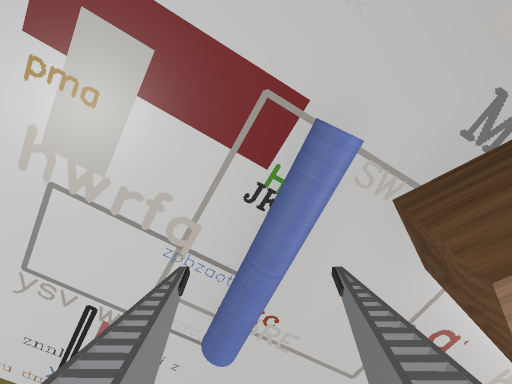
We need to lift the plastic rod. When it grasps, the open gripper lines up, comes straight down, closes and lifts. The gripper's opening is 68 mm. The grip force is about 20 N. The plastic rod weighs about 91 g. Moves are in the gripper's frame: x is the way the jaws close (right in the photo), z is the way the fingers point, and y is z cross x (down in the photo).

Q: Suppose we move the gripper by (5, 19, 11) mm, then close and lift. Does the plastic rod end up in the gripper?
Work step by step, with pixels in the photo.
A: Open fingertips: (207, 285) and (332, 286)
Their height above the table: 38 mm
Way in: clear.
Between the pads: nothing. They close 11 mm short of it.
Answer: No.

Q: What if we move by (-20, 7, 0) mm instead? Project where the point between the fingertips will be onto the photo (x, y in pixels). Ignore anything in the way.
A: (219, 282)
